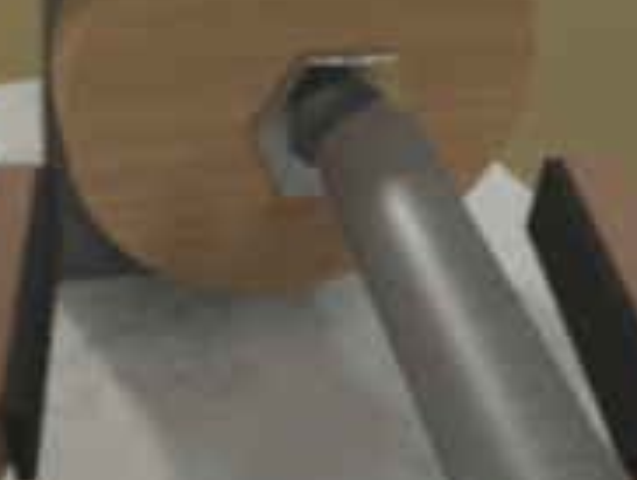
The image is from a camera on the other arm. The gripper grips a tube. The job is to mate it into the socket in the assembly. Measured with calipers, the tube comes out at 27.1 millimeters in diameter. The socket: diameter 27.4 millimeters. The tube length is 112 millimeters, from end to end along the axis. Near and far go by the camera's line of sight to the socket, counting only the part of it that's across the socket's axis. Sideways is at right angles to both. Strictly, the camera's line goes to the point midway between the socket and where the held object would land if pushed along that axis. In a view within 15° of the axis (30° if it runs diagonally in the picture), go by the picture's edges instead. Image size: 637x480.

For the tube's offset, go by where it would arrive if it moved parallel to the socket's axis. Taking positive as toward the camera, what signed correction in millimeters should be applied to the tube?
-3.3 mm
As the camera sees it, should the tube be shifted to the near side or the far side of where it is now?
the far side
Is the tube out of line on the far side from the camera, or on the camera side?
On the camera side, 3.3 mm.
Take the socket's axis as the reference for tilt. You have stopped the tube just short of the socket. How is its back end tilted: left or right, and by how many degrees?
Left, 6°
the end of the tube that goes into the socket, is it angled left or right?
right
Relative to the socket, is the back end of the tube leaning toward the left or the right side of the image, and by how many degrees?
Toward the left side, 6 degrees
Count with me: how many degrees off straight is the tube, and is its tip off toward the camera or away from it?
2 degrees, toward the camera.
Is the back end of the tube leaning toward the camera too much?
No
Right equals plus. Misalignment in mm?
2.9 mm
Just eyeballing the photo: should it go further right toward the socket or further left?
It should go further left.
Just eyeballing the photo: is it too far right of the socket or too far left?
It's too far right.
